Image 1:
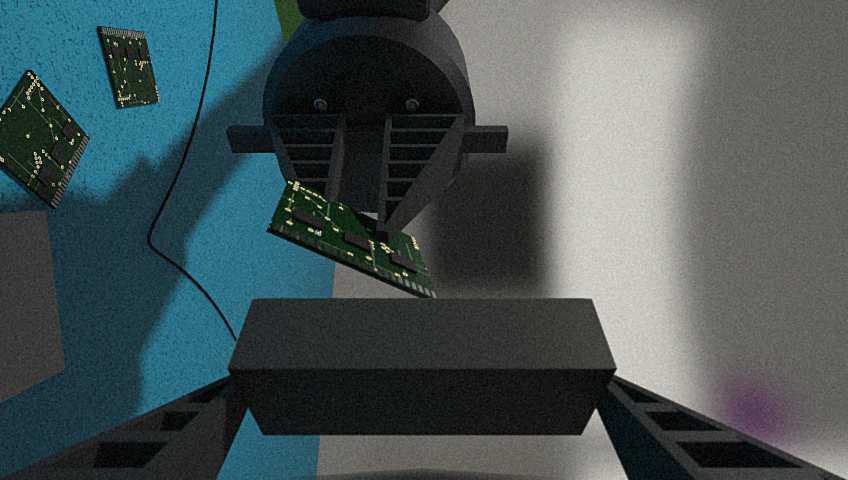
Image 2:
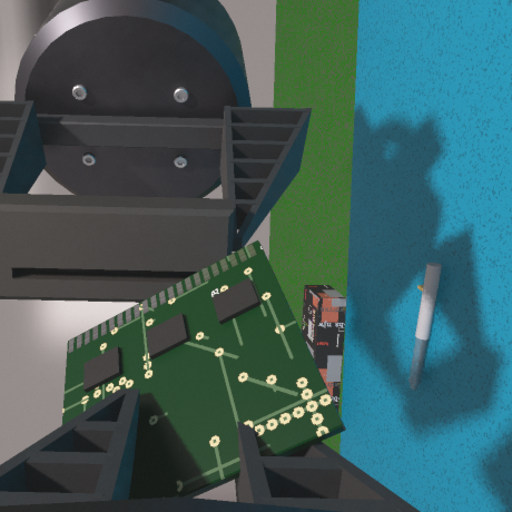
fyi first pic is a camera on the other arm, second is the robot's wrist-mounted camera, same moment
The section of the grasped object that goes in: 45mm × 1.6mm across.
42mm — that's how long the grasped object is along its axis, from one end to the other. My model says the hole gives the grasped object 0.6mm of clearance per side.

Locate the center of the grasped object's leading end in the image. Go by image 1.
(358, 268)
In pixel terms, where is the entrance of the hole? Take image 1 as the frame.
(416, 344)
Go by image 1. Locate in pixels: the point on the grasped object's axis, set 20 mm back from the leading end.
(355, 237)
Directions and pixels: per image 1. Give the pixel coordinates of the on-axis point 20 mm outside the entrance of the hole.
(417, 276)
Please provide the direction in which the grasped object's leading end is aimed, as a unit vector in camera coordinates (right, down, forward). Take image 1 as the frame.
[0.16, 0.39, -0.91]
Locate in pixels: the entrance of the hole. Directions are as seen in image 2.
(107, 275)
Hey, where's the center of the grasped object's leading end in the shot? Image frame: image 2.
(161, 294)
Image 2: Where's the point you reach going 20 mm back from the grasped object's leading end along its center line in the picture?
(172, 369)
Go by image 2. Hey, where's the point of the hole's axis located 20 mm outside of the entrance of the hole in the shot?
(91, 307)
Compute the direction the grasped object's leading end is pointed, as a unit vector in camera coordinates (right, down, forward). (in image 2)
[-0.15, -0.58, 0.80]
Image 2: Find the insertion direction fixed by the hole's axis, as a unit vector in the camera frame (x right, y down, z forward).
[0.00, -0.27, 0.96]
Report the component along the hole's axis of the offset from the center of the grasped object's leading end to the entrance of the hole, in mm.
19.6
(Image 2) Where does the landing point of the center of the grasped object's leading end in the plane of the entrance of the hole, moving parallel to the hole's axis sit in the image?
(166, 264)
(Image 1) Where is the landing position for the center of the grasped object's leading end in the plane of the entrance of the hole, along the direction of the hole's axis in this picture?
(348, 336)
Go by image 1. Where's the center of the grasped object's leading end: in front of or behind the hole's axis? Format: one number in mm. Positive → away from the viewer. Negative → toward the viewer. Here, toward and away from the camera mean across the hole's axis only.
-1.6
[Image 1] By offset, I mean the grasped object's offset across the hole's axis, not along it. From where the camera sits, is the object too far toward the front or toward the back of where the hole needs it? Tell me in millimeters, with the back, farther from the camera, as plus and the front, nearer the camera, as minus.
-1.6 mm
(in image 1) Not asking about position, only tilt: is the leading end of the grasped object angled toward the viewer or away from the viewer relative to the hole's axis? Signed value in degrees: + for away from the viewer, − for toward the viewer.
-20
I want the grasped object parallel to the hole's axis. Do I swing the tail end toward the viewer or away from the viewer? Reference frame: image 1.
toward
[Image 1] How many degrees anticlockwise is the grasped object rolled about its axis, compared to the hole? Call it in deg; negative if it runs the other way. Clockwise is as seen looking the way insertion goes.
32
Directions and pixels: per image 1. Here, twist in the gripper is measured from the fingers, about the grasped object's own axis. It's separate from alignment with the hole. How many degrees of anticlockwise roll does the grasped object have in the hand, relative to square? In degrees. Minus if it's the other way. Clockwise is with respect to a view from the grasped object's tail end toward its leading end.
30
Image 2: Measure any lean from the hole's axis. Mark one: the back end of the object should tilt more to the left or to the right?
left
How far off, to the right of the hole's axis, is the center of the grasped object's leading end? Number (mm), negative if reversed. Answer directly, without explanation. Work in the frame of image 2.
12.5
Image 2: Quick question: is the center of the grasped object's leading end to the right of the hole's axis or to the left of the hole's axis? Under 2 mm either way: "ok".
right
